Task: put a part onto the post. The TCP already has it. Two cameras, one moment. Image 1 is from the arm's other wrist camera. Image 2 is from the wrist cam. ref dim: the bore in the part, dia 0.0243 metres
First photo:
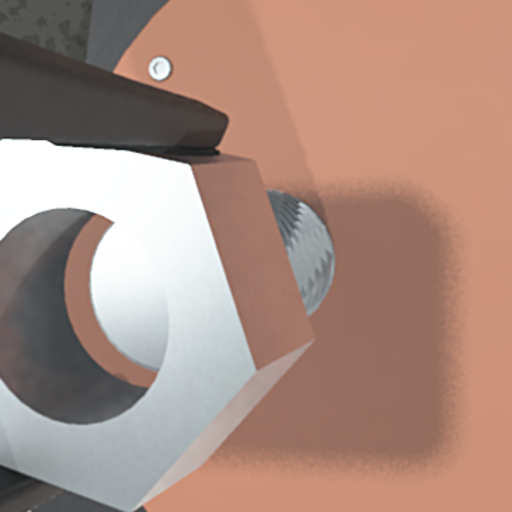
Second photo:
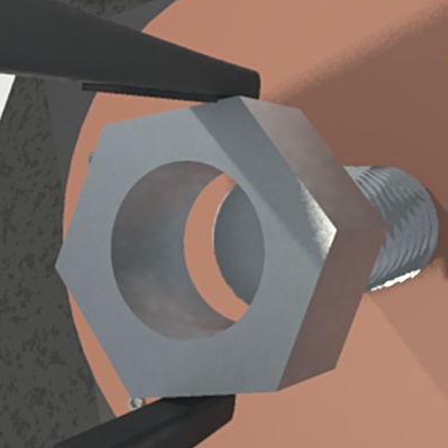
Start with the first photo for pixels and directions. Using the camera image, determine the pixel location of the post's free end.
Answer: x=166, y=286
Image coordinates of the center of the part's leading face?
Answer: x=148, y=292
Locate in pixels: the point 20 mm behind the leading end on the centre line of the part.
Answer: x=71, y=315
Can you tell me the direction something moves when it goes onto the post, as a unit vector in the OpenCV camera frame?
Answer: [0.42, 0.01, 0.91]
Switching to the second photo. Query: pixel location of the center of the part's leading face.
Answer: x=251, y=244
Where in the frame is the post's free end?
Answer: x=271, y=241
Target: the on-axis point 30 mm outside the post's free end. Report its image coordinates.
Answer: x=164, y=258
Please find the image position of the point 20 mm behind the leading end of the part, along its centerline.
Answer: x=185, y=249
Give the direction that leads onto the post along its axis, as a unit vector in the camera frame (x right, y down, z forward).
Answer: [0.54, 0.03, 0.84]
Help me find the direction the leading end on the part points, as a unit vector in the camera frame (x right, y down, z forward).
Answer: [0.50, 0.08, 0.86]
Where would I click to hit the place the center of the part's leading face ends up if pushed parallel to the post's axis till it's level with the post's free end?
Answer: x=271, y=241
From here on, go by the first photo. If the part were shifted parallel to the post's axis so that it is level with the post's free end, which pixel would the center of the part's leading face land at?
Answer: x=166, y=286
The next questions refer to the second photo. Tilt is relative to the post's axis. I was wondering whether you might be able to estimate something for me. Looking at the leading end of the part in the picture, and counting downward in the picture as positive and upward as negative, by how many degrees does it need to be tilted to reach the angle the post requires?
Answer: -2.1°
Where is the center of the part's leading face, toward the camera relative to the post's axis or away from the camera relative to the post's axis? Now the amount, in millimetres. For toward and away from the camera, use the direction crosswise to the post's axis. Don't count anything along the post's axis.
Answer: 0 mm
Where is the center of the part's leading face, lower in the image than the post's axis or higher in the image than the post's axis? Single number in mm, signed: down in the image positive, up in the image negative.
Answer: 0
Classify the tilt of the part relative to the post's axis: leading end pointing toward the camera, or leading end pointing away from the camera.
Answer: Away
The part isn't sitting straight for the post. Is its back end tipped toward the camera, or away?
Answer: Toward
